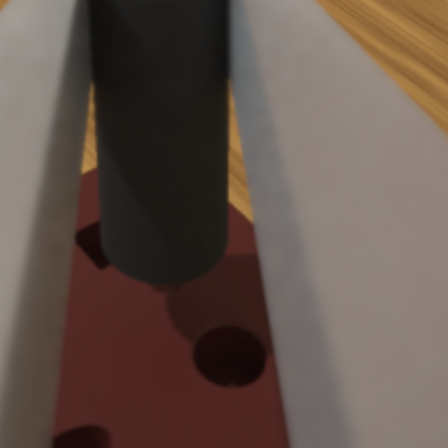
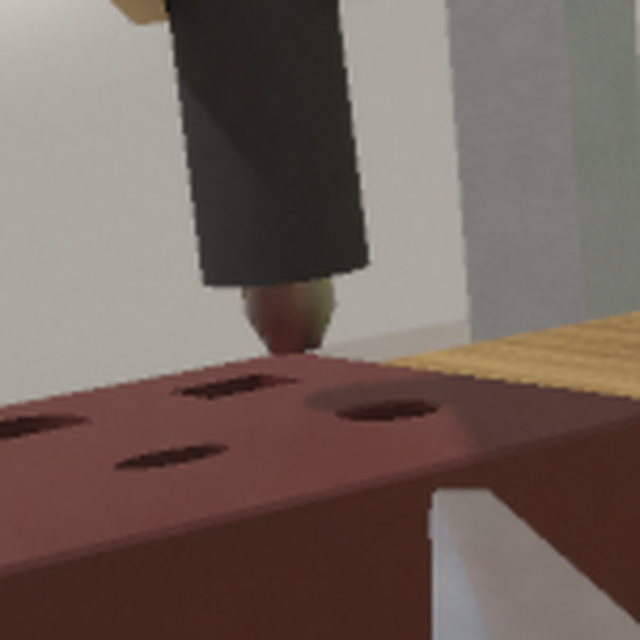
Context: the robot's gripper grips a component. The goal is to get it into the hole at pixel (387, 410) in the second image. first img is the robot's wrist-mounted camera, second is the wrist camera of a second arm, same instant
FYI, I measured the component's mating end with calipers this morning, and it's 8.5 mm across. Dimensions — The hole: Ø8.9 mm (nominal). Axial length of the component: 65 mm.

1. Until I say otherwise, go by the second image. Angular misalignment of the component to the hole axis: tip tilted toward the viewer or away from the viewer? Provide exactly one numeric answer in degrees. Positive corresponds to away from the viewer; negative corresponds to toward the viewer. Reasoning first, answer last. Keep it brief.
If it were straight, the component would be seen about 81° from end-on
It's seen about 81° from end-on
Its top leans 81 - 81 = 0°
Answer: 0
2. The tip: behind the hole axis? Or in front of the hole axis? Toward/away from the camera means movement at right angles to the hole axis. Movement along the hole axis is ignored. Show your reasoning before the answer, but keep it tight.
The second image: tip at (295, 349), hole at (387, 410)
The first image: tip at (166, 278), hole at (230, 353)
Let g be the gap along the axis, d the offset away from the second image's camera, and s the offset to the right in the second image
s ≈ -7.9 mm
In the second image it looks 6.2 mm out along the axis: 0.98 g + 0.18 d = 6.2
In the first image it looks 7.7 mm out along the axis: 0.65 g + 0.76 d + 0.07 s = 7.7
Solving: g = 5.1 mm, d = 6.5 mm
Answer: Behind
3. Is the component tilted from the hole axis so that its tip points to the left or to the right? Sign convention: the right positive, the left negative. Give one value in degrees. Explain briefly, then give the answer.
Tip at (295, 349)
30 mm back along its center line: (256, 29)
If it were straight, that would be at (269, 28)
The difference has a component of 13.8 px to the left
At about 10.92 px/mm, that's 13.8 / 10.92 = 1.3 mm
Its top leans asin(1.3 / 30) = 2° that way, so its tip points to the right
Answer: 2
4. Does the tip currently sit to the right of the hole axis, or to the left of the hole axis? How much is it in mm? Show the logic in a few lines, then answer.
Tip at (295, 349), hole at (387, 410)
Gap along the axis ≈ 5.1 mm
Pushed straight in, it lands at (299, 403)
Its miss has a component of 87.2 px to the left
Scale that way ≈ 10.97 px/mm
Offset = 87.2 / 10.97 = 7.9 mm
Answer: Left, 7.9 mm
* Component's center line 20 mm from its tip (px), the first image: (162, 152)
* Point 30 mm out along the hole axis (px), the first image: (242, 160)
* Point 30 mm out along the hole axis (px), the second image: (362, 79)
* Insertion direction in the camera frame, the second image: [0.08, 0.99, 0.08]
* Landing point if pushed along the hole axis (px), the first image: (165, 308)
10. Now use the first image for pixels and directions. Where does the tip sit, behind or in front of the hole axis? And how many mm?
Behind, 6.1 mm
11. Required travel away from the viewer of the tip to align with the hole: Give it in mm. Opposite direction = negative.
-6.1
